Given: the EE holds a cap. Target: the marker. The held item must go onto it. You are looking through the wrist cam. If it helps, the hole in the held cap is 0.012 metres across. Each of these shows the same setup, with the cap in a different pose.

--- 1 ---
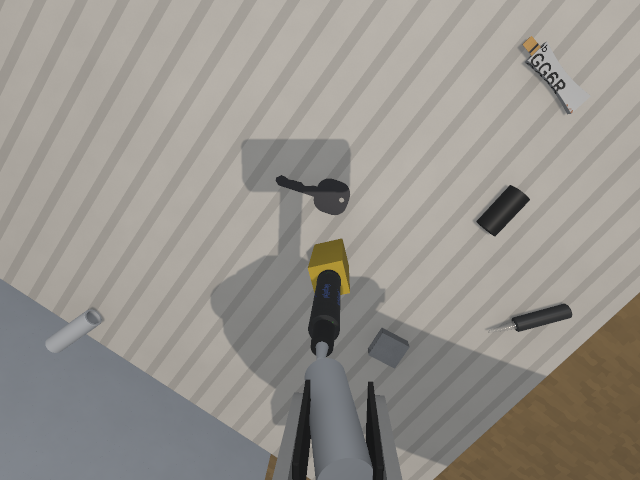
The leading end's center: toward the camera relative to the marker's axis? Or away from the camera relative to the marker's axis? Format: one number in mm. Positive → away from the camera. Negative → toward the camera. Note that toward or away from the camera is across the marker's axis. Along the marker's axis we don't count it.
-0.3

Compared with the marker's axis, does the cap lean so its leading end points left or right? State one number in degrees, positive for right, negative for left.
-10
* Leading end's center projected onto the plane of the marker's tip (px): (326, 360)

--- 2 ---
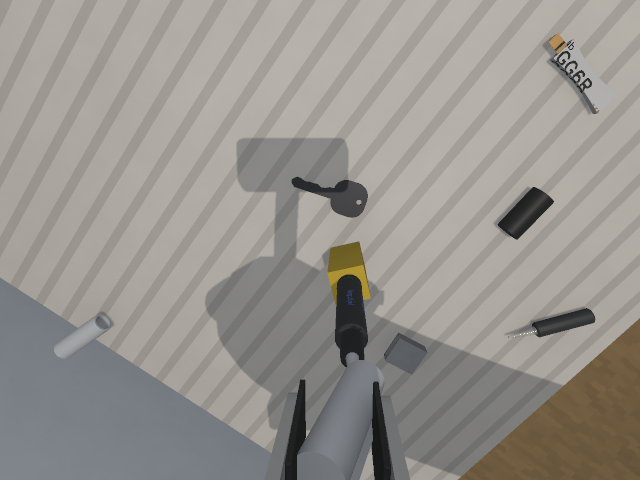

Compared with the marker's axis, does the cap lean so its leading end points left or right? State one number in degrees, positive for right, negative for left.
+18
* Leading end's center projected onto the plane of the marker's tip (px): (364, 372)

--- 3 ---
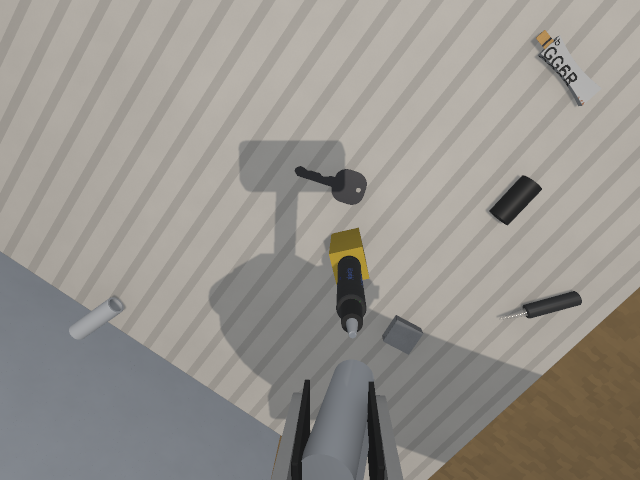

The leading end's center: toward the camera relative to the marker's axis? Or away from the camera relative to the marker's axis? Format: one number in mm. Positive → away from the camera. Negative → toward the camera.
+6.1

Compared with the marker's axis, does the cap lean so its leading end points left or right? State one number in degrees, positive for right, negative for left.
+11
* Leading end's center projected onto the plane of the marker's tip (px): (352, 347)
